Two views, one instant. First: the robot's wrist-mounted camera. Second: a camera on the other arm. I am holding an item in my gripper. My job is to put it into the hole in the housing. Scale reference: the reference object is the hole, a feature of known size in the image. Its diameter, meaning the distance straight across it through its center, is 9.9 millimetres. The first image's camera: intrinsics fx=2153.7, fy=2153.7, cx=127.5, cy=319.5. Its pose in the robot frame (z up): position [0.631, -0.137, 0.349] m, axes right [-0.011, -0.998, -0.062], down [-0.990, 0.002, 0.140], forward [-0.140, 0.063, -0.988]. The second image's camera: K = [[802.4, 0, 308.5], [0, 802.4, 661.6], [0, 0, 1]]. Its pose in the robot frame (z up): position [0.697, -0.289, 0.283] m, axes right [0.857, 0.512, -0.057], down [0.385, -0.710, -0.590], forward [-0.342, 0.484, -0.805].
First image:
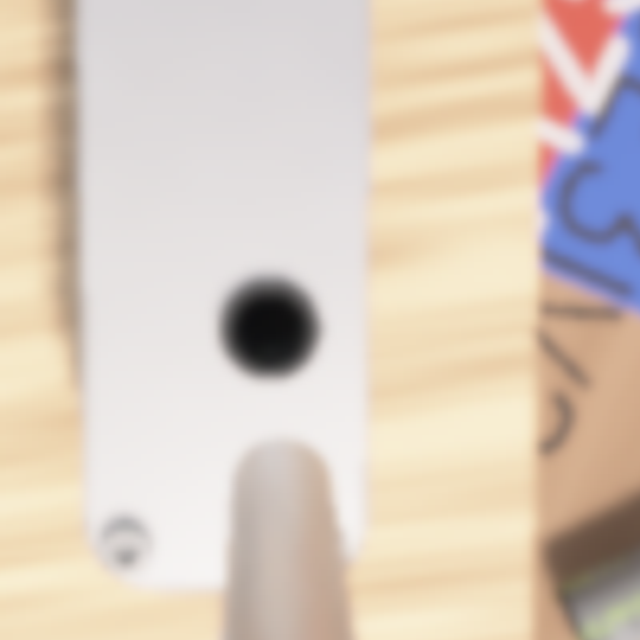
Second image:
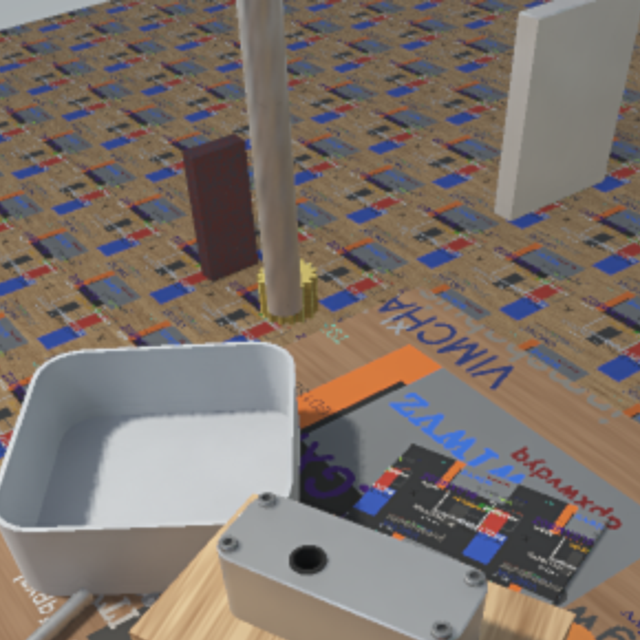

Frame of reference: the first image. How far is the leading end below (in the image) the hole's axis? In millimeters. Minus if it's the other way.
-0.1
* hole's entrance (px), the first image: (269, 330)
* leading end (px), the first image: (281, 487)
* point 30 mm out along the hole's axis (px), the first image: (270, 371)
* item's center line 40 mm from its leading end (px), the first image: (287, 627)
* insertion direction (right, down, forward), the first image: [0.06, -0.14, 0.99]
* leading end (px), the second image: (285, 306)
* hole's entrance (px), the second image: (307, 558)
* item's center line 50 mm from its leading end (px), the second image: (264, 58)
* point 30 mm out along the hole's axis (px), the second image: (302, 489)
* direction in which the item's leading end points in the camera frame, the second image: [0.06, 0.59, 0.81]
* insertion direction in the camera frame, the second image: [0.06, 0.59, 0.81]
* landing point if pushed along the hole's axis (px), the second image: (306, 560)
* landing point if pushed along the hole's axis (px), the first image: (275, 330)

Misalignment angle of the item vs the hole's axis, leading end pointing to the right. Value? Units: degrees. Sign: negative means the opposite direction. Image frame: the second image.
0.0
